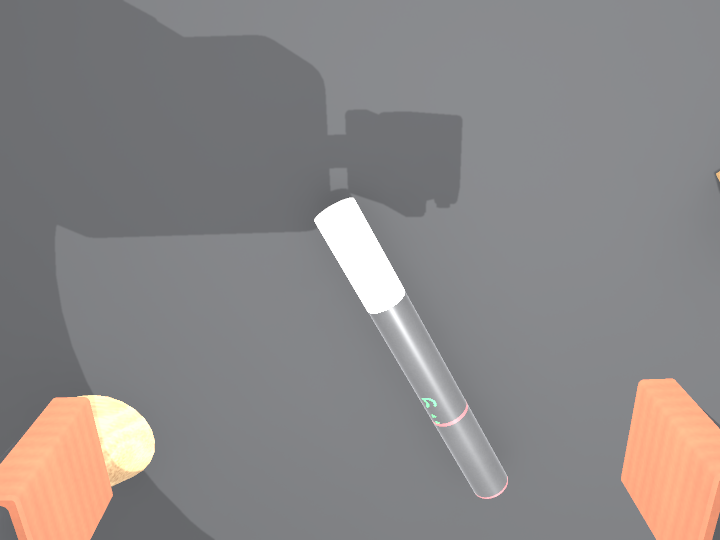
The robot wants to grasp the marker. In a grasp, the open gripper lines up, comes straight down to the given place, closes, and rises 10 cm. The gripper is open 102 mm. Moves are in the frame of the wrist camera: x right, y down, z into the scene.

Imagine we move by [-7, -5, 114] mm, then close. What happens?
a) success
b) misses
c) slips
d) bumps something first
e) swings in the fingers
a

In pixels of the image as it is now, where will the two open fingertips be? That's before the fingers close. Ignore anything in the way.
[214, 346] and [476, 337]

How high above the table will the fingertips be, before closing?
7 mm

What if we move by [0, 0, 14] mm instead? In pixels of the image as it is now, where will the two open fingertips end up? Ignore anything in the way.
[130, 428] and [599, 414]

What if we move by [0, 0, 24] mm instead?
[147, 416] and [581, 403]
